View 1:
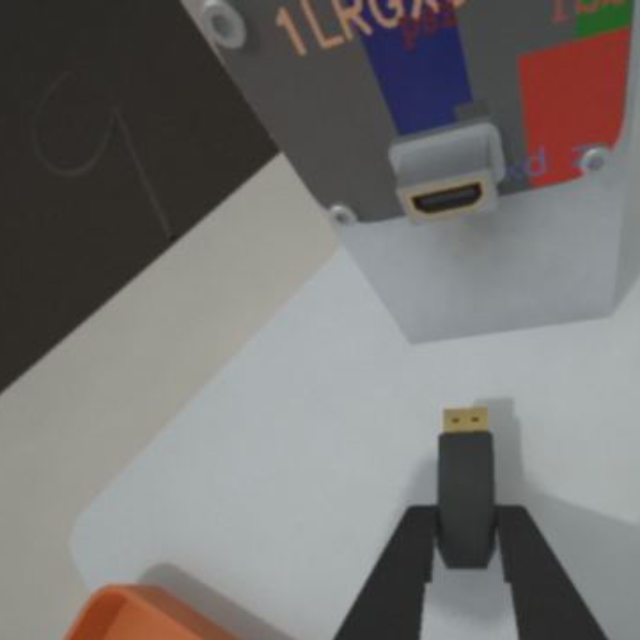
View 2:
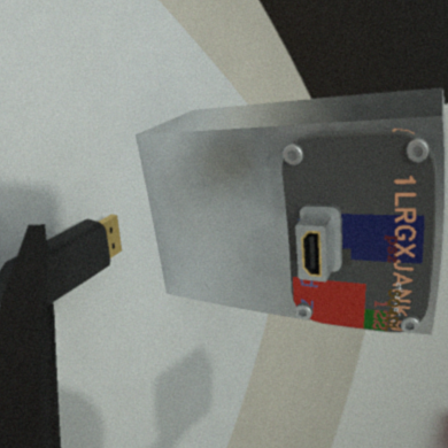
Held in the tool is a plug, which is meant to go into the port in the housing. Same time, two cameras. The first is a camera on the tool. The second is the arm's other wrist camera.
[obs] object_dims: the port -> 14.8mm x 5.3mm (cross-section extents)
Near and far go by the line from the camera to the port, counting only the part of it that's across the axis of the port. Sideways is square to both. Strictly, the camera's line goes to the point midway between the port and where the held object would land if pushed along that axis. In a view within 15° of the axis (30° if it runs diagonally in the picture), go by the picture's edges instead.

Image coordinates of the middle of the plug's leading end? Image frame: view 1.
(465, 410)
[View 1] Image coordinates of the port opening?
(447, 199)
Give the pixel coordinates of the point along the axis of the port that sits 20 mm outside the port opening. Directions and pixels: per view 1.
(446, 278)
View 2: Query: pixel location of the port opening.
(311, 253)
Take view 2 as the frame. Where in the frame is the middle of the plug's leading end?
(115, 231)
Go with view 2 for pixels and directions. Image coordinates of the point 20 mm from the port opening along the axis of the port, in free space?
(288, 287)
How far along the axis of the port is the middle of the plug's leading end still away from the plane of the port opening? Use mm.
19.9 mm
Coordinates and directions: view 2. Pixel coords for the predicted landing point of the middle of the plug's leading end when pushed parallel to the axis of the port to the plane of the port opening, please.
(149, 210)
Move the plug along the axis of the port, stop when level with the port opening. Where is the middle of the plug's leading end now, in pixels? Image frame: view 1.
(465, 356)
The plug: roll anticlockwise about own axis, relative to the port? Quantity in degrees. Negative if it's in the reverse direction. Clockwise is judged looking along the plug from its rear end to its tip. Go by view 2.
-6
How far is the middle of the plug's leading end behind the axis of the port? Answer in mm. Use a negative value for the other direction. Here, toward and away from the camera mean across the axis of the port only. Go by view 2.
41.1
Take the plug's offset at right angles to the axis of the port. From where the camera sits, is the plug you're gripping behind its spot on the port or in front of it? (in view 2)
Behind
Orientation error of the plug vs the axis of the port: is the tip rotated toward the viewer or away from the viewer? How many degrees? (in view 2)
0°
